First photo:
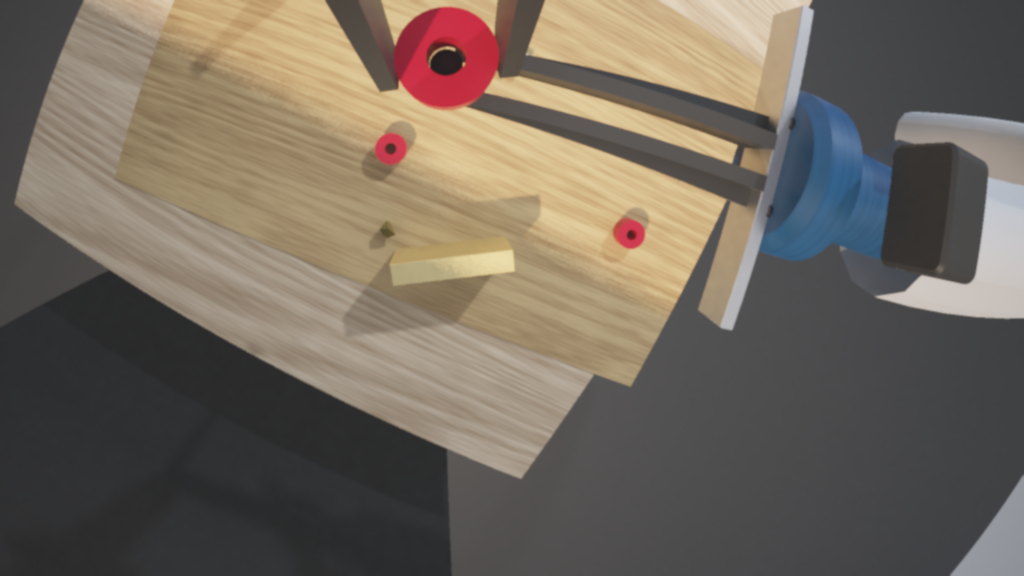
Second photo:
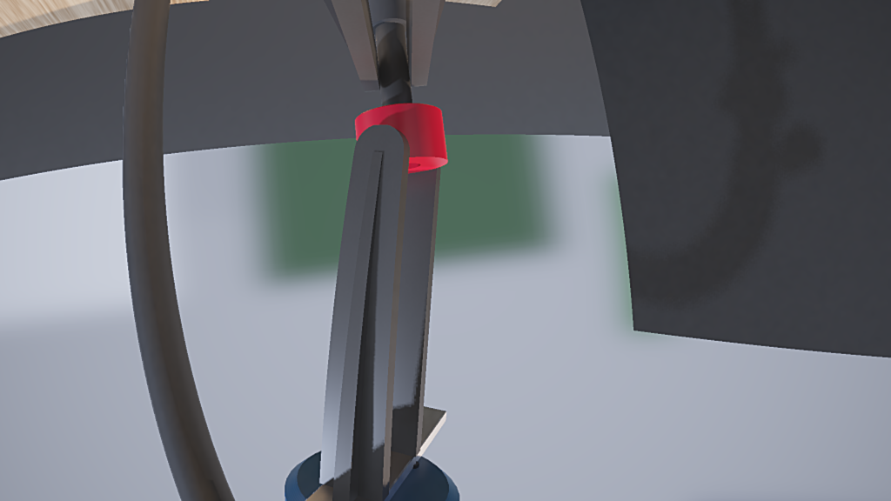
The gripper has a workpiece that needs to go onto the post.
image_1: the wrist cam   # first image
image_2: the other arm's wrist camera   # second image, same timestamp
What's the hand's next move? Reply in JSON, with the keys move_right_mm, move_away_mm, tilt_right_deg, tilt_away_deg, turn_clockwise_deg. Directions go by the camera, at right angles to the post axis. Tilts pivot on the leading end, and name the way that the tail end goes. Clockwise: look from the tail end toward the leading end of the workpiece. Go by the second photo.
{"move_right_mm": 0.1, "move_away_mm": 0.3, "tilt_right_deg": 0, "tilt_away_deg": 0, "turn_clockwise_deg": 0}
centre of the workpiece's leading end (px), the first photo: (447, 64)
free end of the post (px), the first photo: (446, 64)
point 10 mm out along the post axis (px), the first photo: (445, 60)
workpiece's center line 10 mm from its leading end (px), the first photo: (446, 59)
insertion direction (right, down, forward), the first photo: [-0.10, -0.27, 0.96]
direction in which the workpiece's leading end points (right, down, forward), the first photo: [-0.10, -0.27, 0.96]
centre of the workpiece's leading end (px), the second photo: (398, 116)
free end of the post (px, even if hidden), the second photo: (398, 116)
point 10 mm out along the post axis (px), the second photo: (401, 145)
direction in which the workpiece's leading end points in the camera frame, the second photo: [-0.12, -0.99, -0.01]
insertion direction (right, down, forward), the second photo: [-0.12, -0.99, -0.01]
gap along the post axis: 0 mm
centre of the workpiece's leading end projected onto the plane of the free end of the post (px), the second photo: (398, 116)
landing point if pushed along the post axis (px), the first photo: (447, 64)
